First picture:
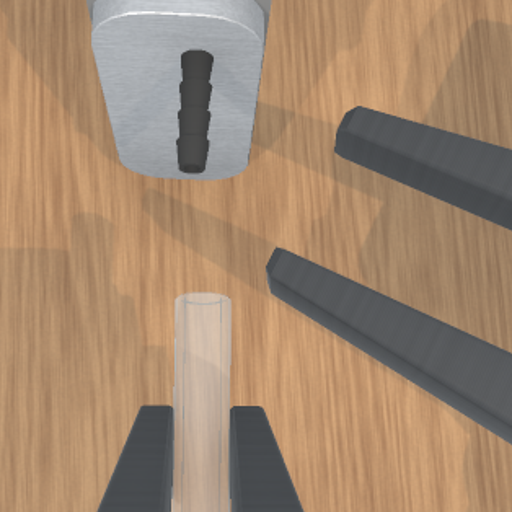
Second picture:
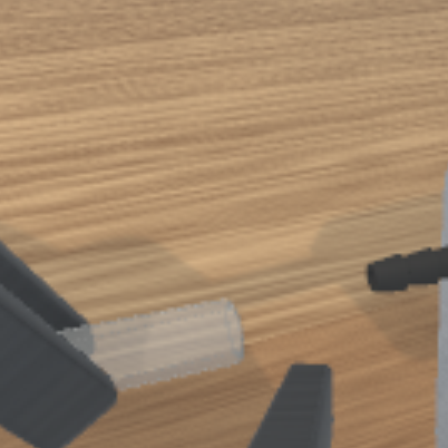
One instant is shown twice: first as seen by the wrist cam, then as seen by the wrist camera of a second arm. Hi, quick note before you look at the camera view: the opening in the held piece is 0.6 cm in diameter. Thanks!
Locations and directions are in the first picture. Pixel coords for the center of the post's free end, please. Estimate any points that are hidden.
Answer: [191, 168]
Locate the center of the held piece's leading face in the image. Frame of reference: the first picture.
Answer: [203, 298]
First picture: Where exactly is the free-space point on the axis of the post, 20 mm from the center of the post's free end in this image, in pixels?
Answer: [186, 285]
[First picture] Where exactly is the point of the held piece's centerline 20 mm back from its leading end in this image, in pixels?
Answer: [201, 420]
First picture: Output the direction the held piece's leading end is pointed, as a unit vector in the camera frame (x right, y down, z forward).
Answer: [0.01, -0.98, 0.20]
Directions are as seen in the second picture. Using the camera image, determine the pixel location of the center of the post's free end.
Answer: [371, 278]
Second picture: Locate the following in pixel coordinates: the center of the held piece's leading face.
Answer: [234, 330]
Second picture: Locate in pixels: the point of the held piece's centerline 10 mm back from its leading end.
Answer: [162, 345]
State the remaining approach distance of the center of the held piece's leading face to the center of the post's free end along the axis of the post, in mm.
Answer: 21.5 mm
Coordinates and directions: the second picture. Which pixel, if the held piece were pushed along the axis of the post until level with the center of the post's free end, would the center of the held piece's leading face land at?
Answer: [379, 300]
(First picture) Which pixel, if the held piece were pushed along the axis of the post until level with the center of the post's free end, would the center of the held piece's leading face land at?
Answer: [208, 174]
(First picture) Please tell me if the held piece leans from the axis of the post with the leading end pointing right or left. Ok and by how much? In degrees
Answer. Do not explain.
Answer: 2° left
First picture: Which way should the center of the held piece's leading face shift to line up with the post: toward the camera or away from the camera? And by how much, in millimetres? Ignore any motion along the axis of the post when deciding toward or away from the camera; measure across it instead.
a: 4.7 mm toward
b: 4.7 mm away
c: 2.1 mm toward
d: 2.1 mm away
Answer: c
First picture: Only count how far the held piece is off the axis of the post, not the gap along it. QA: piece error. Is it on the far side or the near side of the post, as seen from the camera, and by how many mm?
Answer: Far side, 2.1 mm
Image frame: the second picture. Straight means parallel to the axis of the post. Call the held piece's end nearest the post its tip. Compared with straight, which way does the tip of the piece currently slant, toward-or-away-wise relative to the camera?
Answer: Away from the camera
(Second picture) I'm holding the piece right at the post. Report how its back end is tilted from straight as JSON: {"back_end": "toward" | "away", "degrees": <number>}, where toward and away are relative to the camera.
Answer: {"back_end": "toward", "degrees": 2}
